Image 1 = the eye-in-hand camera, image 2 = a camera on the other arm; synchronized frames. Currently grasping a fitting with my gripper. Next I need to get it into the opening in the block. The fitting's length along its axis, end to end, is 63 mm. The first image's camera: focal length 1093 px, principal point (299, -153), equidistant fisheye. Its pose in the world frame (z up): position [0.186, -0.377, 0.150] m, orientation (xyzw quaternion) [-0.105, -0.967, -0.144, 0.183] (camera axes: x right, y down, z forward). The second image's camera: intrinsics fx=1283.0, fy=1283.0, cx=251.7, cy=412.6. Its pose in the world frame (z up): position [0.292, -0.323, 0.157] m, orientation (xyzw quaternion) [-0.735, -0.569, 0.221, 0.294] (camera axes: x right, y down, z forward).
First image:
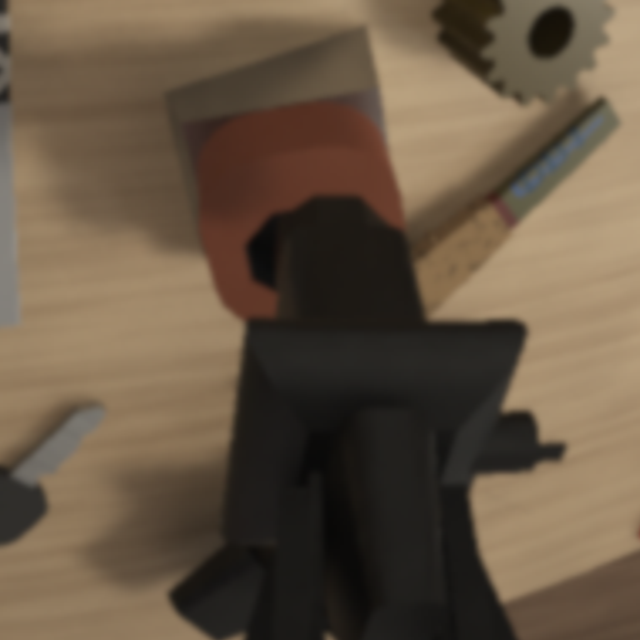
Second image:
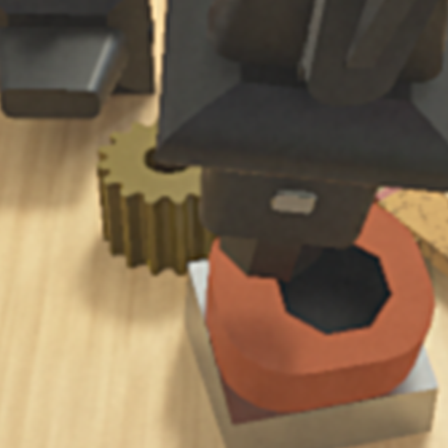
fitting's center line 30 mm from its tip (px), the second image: (306, 108)

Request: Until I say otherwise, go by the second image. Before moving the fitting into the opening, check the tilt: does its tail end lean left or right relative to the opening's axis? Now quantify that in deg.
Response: right, 4°

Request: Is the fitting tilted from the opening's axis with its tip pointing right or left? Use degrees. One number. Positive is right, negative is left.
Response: -4
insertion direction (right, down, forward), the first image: [-0.10, -0.30, 0.95]

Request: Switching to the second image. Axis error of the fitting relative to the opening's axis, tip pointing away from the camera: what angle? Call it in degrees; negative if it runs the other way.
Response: 1
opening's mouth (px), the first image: (304, 253)
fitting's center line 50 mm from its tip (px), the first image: (376, 541)
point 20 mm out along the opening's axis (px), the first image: (320, 344)
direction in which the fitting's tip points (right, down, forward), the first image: [-0.07, -0.37, 0.93]
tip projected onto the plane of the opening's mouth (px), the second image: (262, 272)
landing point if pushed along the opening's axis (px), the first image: (322, 194)
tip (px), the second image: (268, 238)
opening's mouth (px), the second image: (333, 284)
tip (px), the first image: (330, 234)
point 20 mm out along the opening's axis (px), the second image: (353, 207)
